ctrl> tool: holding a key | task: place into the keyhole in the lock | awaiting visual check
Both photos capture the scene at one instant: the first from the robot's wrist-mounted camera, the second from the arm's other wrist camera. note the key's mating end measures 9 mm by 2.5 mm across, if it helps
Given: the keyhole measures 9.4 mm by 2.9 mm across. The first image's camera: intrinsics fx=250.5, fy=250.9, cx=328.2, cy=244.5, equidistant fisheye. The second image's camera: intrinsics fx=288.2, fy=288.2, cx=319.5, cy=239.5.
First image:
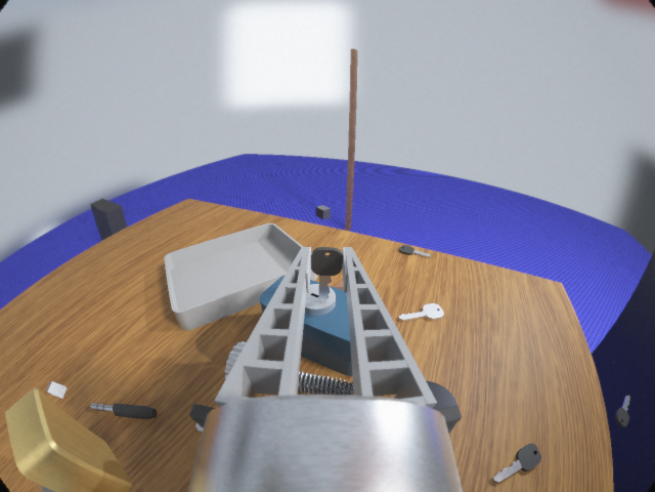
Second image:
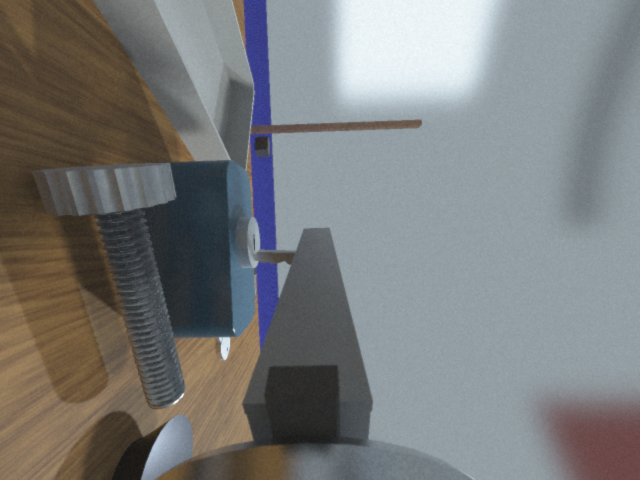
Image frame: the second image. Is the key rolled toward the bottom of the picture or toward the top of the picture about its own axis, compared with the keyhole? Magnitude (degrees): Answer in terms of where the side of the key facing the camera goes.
28 deg down
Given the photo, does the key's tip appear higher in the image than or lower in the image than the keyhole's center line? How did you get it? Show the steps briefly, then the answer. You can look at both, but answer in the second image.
Tip at [254, 257], keyhole at [254, 242]
Gap along the axis ≈ 0.2 mm
Pushed straight in, it lands at [253, 257]
Its miss has a component of 15.0 px toward the bottom of the picture
Scale that way ≈ 1.73 px/mm
Offset = 15.0 / 1.73 = 8.7 mm
=> Lower
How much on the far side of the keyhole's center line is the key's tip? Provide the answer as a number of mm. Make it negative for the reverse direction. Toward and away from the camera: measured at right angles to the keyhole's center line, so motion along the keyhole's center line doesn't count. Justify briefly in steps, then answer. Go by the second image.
The second image: tip at [254, 257], keyhole at [254, 242]
The first image: tip at [324, 301], keyhole at [316, 295]
Let g be the gap along the axis, d the offset away from the second image's camera, and s the offset downward in the second image
s ≈ 8.7 mm
In the second image it looks -0.4 mm out along the axis: 0.97 g + 0.24 d - 0.01 s = -0.4
In the first image it looks 5.9 mm across the axis (right is positive): 0.56 d + 0.83 s = 5.9
Solving: g = 0.3 mm, d = -2.4 mm
=> -2.4
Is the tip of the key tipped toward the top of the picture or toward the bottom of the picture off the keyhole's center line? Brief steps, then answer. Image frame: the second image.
Tip at [254, 257]
20 mm back along its center line: [288, 258]
If it were straight, that would be at [288, 256]
The difference has a component of 1.8 px toward the bottom of the picture
At about 1.75 px/mm, that's 1.8 / 1.75 = 1.0 mm
Its back end leans asin(1.0 / 20) = 3° that way, so its tip points toward the top of the picture
=> Up
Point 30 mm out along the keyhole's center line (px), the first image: [315, 263]
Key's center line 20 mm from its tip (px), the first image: [325, 280]
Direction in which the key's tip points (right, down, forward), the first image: [-0.05, 0.85, 0.52]
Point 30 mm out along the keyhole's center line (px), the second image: [305, 240]
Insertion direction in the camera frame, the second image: [-1.00, 0.03, 0.02]
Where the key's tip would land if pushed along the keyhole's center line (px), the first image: [324, 301]
